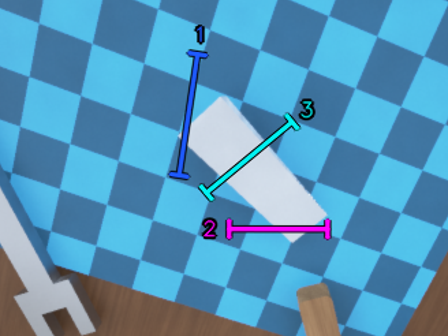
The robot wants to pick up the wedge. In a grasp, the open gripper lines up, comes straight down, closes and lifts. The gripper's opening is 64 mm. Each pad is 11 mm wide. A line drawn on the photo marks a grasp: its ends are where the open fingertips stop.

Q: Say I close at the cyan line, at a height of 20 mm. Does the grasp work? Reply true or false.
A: true
